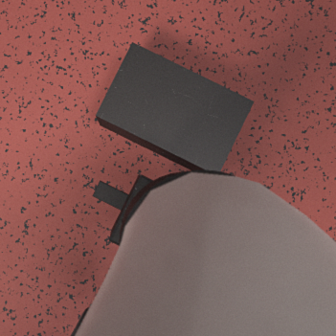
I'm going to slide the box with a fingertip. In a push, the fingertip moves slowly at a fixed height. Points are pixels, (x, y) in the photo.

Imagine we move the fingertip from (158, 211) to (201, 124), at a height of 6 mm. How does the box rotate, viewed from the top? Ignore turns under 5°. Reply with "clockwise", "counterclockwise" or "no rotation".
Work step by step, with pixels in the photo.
In the photo, it goes mostly up.
The center of mass is at (170, 114). Projected to the push's height, it's at (167, 118).
The push's line passes right of the center of mass.
Pushing up, right of the center of mass, turns it counterclockwise.
Answer: counterclockwise
